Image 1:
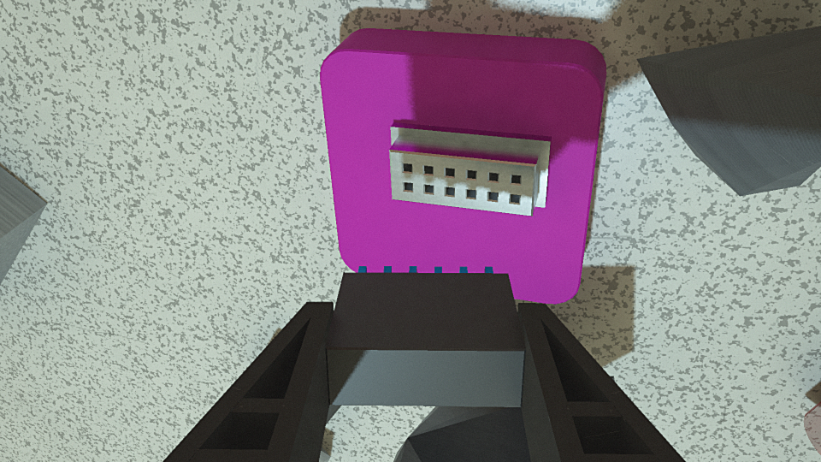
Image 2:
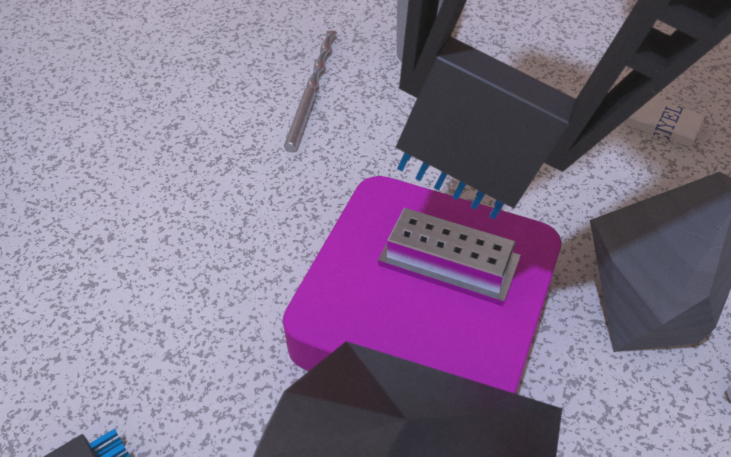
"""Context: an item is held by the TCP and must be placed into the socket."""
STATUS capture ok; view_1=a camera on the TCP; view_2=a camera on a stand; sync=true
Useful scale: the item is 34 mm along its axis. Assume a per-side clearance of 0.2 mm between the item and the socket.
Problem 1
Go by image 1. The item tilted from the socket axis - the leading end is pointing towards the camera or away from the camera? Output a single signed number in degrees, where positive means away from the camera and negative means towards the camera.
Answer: 15.2
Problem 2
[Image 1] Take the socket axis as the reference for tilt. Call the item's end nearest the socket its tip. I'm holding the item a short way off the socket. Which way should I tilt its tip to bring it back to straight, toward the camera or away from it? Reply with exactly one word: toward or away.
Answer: toward
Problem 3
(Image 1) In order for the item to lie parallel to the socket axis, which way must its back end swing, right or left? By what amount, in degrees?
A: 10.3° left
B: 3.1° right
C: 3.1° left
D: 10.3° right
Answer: A
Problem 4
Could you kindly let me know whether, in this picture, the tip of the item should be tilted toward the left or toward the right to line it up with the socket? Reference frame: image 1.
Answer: The tip should be tilted toward the right.
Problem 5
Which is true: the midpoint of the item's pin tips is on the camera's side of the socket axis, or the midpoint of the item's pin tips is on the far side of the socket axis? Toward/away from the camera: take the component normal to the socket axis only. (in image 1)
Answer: Far side
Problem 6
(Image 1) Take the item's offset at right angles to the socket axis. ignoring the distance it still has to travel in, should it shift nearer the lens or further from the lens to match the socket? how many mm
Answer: nearer the lens, 6.7 mm
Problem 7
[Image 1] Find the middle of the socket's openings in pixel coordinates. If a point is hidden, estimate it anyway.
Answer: [460, 183]
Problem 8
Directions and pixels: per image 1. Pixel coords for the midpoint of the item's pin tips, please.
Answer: [425, 280]
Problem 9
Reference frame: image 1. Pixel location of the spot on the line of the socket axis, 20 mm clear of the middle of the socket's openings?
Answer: [439, 231]
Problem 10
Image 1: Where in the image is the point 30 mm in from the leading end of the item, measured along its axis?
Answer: [425, 365]
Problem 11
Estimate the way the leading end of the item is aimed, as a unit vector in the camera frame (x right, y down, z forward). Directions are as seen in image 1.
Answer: [0.02, -0.39, 0.92]
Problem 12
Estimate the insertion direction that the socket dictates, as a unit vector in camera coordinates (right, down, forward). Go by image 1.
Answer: [0.28, -0.54, 0.80]
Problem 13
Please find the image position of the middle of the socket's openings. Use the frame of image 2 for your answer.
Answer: [451, 240]
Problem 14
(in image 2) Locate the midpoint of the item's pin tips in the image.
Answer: [449, 186]
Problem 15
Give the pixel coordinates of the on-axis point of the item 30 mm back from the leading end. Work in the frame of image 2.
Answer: [500, 90]
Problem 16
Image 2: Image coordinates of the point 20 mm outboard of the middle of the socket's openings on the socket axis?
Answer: [457, 192]
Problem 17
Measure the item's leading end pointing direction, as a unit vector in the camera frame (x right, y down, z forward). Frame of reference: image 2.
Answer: [-0.29, 0.66, 0.69]
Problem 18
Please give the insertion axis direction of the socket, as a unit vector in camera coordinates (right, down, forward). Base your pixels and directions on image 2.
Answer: [0.01, 0.64, 0.77]
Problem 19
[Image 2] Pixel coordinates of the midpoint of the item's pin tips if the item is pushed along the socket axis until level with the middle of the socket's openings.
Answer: [440, 256]
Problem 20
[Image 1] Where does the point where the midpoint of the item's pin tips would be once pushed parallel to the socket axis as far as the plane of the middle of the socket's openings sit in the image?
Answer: [456, 208]
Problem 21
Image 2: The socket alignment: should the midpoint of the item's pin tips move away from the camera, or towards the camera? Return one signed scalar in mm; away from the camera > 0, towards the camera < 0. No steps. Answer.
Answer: 6.4
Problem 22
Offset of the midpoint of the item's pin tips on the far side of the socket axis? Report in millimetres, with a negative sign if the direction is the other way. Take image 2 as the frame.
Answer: -6.4
